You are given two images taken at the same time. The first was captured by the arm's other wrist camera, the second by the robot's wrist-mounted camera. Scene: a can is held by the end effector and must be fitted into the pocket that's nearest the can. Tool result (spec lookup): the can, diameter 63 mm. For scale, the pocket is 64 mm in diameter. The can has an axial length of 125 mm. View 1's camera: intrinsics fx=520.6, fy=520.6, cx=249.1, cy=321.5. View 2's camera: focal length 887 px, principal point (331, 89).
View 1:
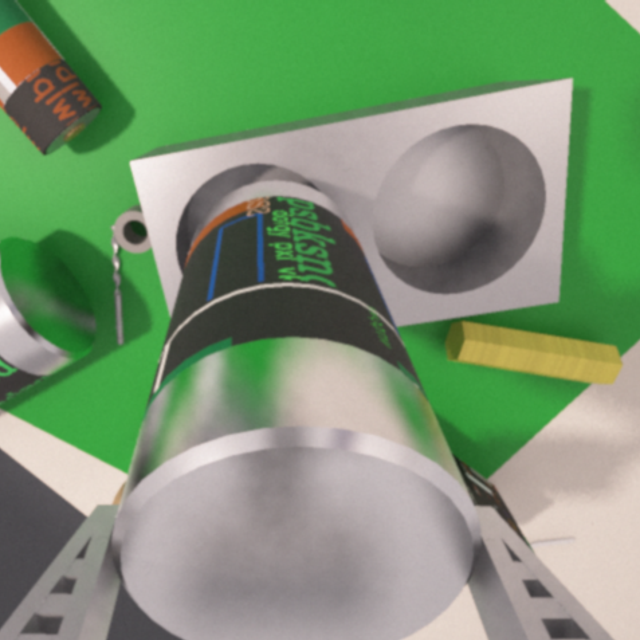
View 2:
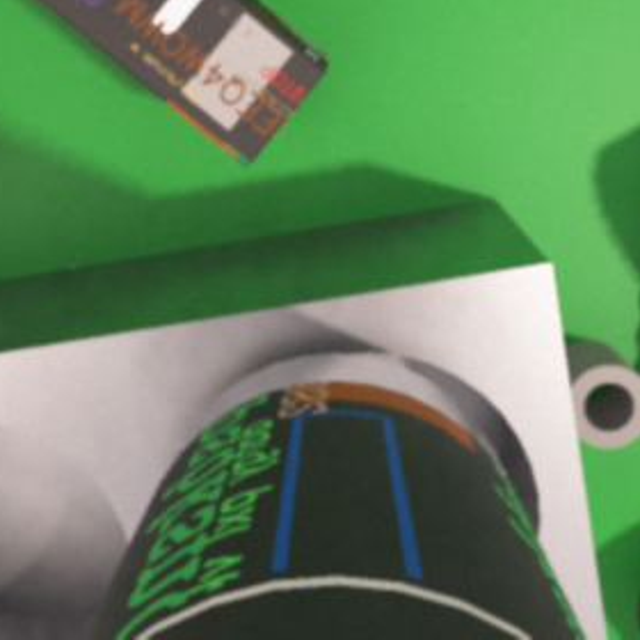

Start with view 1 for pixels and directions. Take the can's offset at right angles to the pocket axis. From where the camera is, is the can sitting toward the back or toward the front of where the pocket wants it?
back
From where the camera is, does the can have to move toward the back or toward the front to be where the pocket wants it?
front
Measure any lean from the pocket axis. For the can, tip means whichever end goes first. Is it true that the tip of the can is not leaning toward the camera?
No
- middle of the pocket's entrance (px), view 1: (257, 248)
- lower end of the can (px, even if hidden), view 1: (274, 262)
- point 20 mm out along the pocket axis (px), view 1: (257, 264)
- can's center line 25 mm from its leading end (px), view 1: (276, 293)
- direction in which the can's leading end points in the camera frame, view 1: [0.01, -0.52, 0.86]
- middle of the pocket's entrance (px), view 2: (368, 520)
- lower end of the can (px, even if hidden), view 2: (335, 532)
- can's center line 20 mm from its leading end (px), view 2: (334, 592)
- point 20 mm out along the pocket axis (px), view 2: (373, 590)
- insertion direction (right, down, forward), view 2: [0.00, -0.09, 1.00]
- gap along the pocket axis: 9 mm
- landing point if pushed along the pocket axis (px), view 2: (334, 505)
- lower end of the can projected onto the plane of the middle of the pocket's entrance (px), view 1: (273, 255)
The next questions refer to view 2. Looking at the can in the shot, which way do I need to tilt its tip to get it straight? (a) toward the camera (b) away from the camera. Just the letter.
a
